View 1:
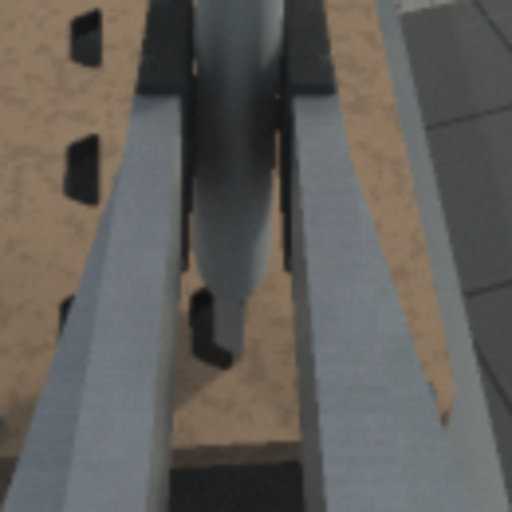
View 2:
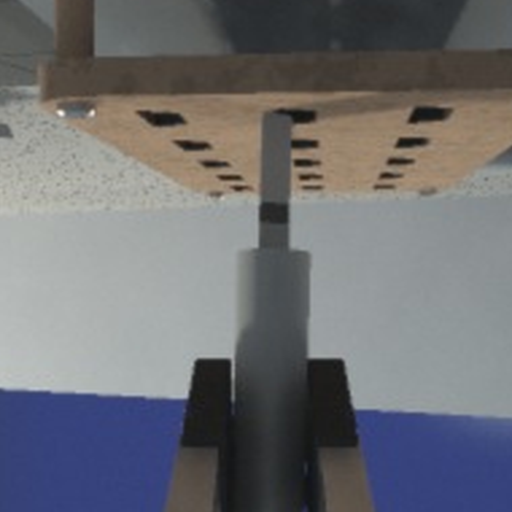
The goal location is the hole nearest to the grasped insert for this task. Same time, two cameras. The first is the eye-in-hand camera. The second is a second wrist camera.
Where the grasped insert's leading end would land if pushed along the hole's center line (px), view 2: [276, 118]
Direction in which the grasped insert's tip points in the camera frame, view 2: [0.02, -1.00, -0.04]
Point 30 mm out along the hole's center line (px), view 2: [297, 326]
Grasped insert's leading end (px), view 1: [229, 314]
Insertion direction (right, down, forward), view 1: [0.01, 0.77, 0.63]

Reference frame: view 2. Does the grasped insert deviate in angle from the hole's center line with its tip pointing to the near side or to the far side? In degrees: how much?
Far side, 2°
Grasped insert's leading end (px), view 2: [276, 121]
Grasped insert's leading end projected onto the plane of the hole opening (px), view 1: [229, 316]
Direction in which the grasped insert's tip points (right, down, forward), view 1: [-0.02, 0.75, 0.66]

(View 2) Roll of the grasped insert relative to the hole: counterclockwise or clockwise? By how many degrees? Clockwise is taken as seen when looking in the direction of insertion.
Clockwise, 4°
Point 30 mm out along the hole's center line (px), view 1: [205, 180]

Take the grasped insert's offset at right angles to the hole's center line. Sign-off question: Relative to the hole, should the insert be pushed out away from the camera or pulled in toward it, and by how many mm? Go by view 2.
In toward the camera, 1.3 mm

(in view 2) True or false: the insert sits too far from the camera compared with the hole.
True
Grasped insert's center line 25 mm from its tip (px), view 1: [232, 201]
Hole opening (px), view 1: [209, 324]

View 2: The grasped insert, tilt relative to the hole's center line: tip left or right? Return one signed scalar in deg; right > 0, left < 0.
2

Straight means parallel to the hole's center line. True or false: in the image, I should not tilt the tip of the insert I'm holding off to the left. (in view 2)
False

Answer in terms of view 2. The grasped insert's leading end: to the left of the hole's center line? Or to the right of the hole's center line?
Left
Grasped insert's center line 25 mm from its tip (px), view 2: [272, 295]
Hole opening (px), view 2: [296, 117]
